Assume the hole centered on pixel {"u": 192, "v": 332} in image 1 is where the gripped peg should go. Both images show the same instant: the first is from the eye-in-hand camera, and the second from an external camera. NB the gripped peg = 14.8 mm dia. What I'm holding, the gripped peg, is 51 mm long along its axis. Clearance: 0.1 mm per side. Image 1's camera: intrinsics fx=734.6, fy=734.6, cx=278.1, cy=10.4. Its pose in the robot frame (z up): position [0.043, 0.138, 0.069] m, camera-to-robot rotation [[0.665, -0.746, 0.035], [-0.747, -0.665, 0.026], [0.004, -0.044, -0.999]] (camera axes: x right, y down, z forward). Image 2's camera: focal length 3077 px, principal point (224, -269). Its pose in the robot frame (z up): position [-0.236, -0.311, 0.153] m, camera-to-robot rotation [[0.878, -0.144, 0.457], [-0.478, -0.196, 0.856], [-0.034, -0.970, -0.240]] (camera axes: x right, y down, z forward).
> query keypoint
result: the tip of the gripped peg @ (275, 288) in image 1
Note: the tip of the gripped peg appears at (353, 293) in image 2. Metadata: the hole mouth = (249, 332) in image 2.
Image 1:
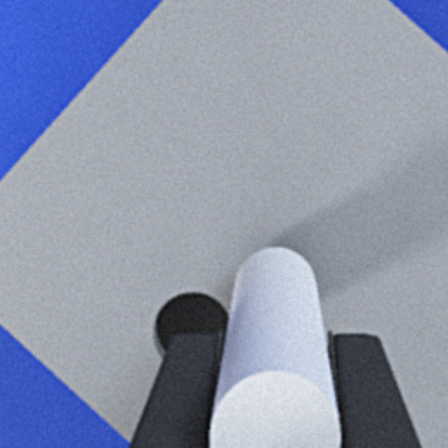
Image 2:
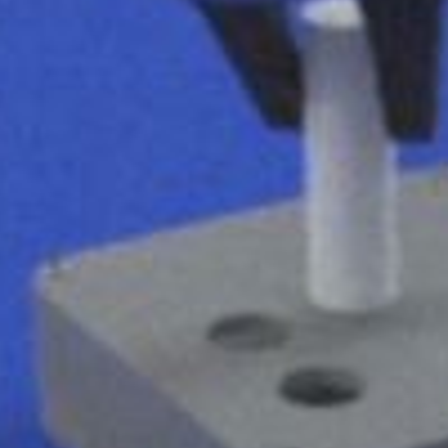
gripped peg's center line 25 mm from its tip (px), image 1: (275, 344)
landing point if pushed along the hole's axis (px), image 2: (353, 319)
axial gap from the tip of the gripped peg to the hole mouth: 4.9 mm
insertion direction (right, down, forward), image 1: [0.00, 0.04, 1.00]
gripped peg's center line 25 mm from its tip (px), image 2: (349, 155)
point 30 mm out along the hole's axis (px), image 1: (169, 412)
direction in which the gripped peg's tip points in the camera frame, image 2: [0.03, 0.97, 0.24]
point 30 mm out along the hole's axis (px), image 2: (243, 166)
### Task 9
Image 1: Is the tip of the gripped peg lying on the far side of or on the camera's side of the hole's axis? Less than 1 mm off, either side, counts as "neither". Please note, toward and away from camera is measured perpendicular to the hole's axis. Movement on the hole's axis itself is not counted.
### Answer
camera's side
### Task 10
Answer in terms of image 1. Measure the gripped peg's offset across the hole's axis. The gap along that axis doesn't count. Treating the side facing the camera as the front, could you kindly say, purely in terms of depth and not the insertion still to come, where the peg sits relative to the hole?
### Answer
In front of it
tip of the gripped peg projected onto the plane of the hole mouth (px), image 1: (275, 279)
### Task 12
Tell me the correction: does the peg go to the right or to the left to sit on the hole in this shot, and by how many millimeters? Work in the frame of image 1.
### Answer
To the left, 13.9 millimeters
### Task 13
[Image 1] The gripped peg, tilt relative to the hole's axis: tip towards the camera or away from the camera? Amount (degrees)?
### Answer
0 degrees
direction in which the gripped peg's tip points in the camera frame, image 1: [0.00, 0.04, 1.00]
